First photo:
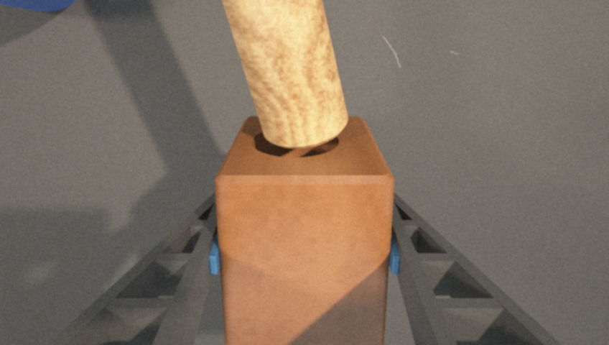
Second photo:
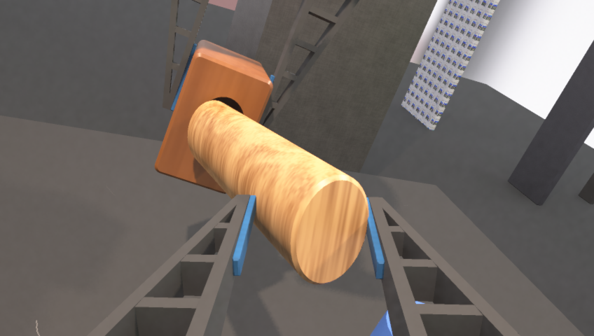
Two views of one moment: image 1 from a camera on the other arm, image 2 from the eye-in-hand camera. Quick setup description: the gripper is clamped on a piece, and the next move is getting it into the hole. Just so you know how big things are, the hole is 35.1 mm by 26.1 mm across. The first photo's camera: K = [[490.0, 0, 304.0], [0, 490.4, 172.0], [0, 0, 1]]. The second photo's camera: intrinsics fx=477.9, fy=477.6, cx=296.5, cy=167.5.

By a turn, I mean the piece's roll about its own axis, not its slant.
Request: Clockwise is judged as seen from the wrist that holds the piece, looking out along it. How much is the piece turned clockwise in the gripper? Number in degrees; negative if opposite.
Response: 9
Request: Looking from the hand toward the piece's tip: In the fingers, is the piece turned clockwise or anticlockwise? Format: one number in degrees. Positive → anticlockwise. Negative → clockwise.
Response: -9
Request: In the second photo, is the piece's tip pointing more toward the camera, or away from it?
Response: Away
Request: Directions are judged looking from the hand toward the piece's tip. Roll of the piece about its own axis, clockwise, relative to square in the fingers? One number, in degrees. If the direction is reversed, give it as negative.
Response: 9
